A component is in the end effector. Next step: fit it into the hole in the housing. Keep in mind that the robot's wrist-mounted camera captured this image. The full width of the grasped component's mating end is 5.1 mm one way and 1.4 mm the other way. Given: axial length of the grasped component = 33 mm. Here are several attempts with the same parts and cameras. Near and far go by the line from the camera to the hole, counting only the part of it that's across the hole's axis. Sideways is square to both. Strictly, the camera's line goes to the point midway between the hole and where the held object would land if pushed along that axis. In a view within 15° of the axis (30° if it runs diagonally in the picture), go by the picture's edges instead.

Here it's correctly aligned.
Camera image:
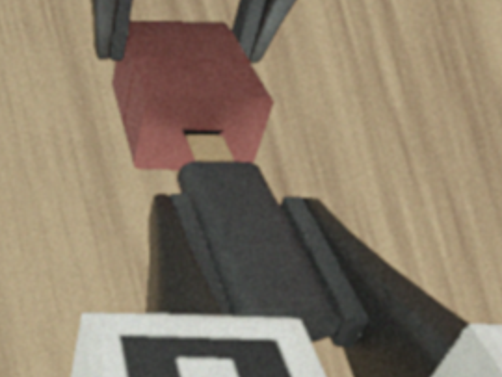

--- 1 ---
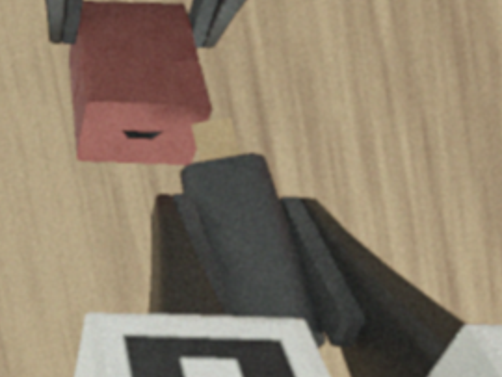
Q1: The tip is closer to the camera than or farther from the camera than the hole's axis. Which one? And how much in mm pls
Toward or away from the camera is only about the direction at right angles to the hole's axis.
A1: 1 mm closer
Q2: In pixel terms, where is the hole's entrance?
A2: (141, 135)
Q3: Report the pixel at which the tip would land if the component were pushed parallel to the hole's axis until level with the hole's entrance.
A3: (209, 116)

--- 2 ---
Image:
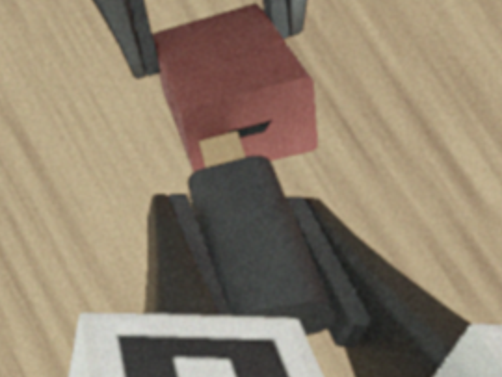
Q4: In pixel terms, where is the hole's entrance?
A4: (250, 130)
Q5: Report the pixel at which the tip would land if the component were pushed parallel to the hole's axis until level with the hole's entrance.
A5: (217, 137)

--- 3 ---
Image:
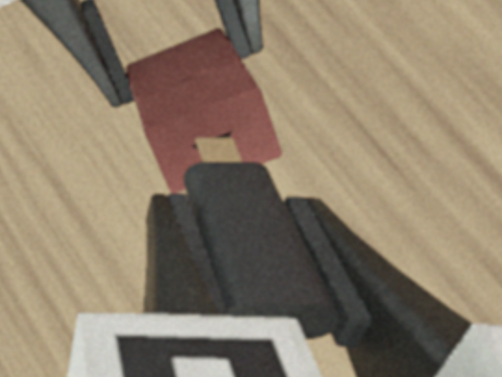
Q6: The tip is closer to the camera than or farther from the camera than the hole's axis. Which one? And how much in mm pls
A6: 4 mm closer
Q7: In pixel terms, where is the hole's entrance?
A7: (213, 143)
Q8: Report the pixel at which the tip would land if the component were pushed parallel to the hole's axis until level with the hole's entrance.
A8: (204, 124)

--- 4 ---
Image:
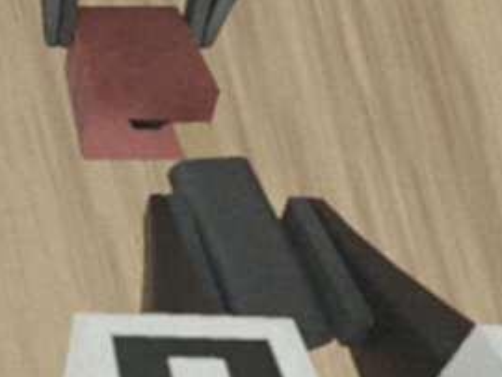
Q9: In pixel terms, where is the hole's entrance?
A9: (148, 124)
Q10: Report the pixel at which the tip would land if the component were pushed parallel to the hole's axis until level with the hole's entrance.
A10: (188, 124)

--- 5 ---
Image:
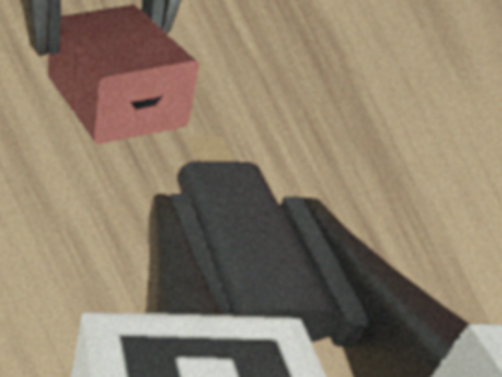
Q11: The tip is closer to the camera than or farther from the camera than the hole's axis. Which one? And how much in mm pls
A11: 4 mm closer
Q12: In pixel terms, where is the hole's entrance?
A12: (146, 103)
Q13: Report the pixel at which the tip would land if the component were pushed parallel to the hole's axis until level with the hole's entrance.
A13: (147, 80)

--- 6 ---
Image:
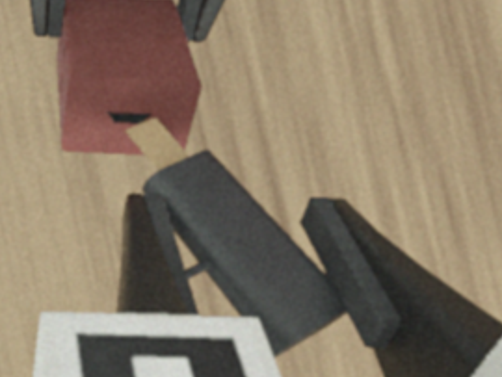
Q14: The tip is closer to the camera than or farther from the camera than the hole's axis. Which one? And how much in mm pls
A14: 1 mm farther
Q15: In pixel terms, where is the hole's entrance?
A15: (128, 118)
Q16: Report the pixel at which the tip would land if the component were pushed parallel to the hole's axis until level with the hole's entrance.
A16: (137, 121)

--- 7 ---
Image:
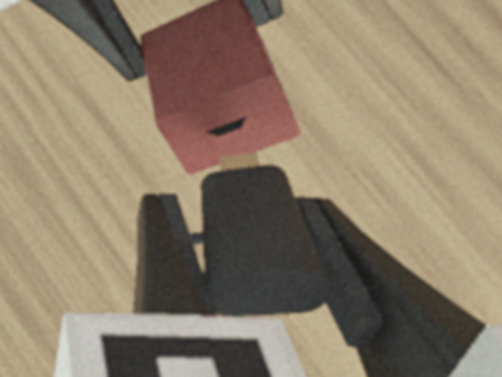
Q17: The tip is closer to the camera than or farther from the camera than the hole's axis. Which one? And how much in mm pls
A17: 2 mm farther
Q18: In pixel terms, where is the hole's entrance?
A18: (227, 128)
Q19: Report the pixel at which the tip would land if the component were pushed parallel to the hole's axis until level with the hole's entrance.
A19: (231, 135)
